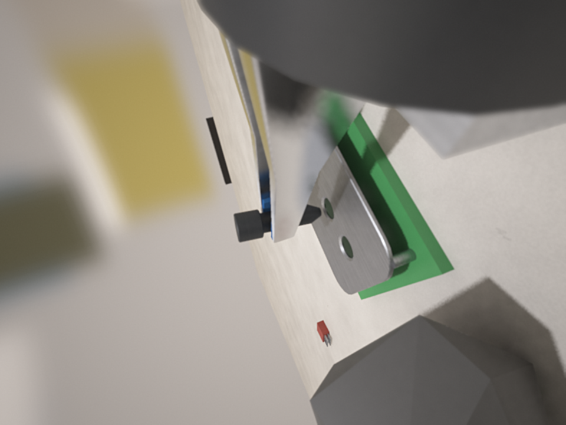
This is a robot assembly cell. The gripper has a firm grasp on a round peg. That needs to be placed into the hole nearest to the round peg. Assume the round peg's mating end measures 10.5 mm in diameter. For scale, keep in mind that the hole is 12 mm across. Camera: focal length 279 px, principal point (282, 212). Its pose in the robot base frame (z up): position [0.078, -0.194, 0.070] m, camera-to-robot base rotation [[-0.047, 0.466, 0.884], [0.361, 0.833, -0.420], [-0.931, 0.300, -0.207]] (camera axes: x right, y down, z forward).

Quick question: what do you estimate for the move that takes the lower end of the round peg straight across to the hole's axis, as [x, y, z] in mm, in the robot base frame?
[-0.2, 0.0, 0.0]
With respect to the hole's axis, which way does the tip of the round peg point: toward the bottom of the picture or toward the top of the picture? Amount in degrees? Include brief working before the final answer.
Tip at (319, 211)
30 mm back along its center line: (265, 222)
If it were straight, that would be at (266, 229)
The difference has a component of 7.0 px toward the top of the picture
At about 1.96 px/mm, that's 7.0 / 1.96 = 3.6 mm
Its tail end leans asin(3.6 / 30) = 7° that way, so its tip points toward the bottom of the picture
=> 7° down
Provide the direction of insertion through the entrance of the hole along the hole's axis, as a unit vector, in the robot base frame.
[0.00, 0.00, -1.00]
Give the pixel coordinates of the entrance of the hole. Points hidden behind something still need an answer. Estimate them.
(327, 209)
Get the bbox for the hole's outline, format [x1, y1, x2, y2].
[322, 198, 332, 219]
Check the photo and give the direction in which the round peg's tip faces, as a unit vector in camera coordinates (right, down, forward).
[0.96, -0.18, 0.22]
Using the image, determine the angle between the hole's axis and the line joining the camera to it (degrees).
69
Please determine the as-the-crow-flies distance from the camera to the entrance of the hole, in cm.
15.1 cm
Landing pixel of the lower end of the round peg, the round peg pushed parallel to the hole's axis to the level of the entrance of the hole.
(327, 209)
